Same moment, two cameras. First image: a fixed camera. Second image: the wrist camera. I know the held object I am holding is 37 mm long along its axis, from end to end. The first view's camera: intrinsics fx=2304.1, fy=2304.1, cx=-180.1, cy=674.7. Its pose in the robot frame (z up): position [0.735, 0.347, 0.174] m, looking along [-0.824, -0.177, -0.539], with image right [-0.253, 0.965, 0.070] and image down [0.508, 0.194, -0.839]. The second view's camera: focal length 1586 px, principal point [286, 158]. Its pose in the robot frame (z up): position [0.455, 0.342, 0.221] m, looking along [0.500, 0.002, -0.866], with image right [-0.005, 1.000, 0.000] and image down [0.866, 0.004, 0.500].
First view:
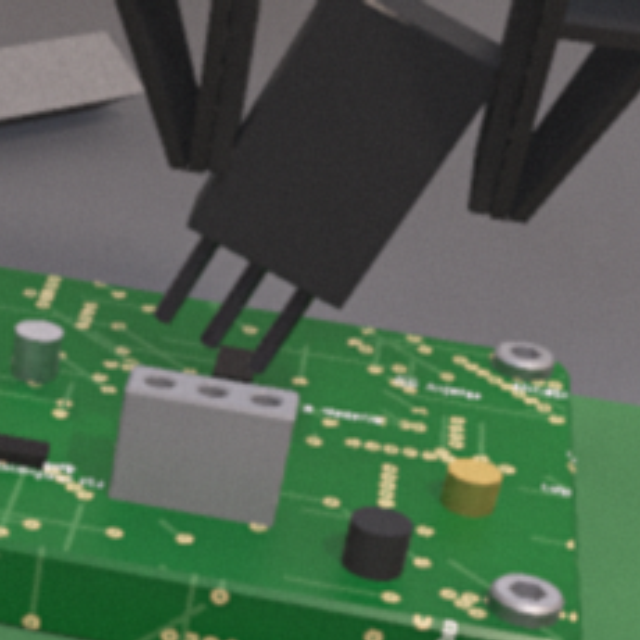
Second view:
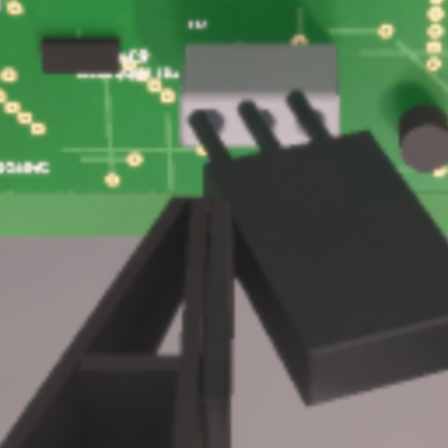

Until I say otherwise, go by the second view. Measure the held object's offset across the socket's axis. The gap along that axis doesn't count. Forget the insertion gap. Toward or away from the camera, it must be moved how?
Away from the camera

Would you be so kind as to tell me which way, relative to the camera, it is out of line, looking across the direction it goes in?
Toward the camera

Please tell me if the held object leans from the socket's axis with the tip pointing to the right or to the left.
left

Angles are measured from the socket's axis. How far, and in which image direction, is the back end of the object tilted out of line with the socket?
21.1° to the right

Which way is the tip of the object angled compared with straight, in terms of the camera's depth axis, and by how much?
Toward the camera, 5.8°

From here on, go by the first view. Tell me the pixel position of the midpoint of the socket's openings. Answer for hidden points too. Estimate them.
[212, 389]

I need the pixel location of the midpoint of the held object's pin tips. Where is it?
[208, 342]

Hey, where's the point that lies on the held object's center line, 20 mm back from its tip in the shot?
[318, 176]

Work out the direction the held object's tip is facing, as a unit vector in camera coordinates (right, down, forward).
[-0.38, 0.65, 0.65]

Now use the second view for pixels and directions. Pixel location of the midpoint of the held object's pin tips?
[246, 108]

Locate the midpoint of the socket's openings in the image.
[259, 122]

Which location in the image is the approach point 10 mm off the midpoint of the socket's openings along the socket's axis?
[258, 173]

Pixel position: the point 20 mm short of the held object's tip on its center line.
[322, 230]

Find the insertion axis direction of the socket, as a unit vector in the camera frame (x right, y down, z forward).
[0.00, -0.50, 0.87]

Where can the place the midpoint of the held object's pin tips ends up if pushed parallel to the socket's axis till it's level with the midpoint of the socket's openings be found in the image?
[247, 92]

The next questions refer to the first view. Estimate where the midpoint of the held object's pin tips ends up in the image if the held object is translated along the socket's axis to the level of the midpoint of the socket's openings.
[203, 373]

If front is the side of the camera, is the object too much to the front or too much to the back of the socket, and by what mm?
Too much to the back, 3.4 mm.

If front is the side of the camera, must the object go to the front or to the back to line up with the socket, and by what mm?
To the front, 3.4 mm.

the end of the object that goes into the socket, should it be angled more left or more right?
right

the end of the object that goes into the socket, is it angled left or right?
left
